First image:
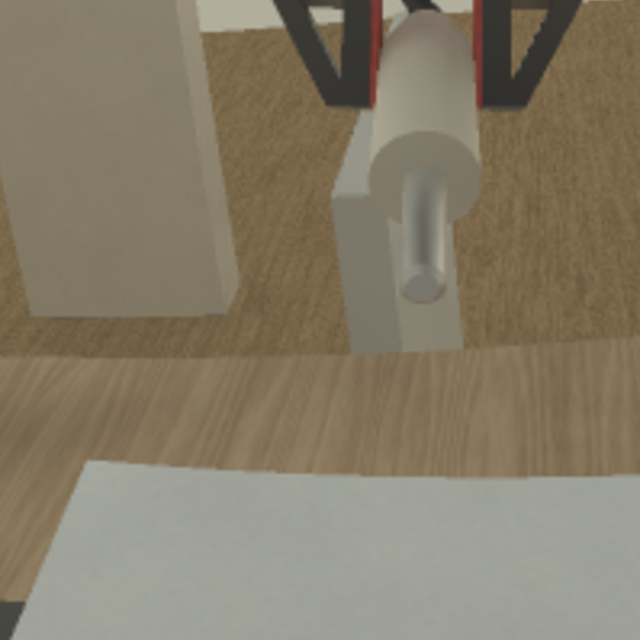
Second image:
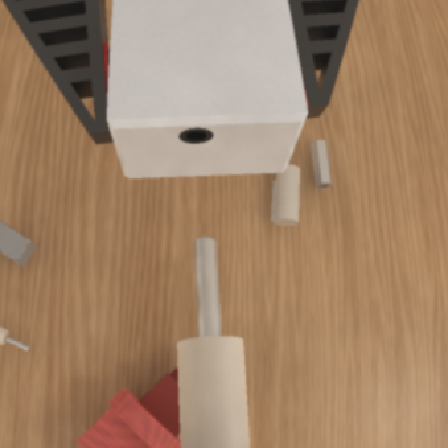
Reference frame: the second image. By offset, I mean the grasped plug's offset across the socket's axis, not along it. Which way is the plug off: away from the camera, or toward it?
toward
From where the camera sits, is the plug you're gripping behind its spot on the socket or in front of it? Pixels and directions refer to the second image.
In front
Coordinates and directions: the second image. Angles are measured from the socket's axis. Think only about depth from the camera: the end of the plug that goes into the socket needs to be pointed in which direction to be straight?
Toward the camera
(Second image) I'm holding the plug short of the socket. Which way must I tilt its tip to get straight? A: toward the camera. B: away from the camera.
A
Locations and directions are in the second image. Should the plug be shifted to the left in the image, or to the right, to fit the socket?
It should be shifted to the left.
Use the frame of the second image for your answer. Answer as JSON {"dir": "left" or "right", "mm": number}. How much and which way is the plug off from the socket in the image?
{"dir": "right", "mm": 0.6}
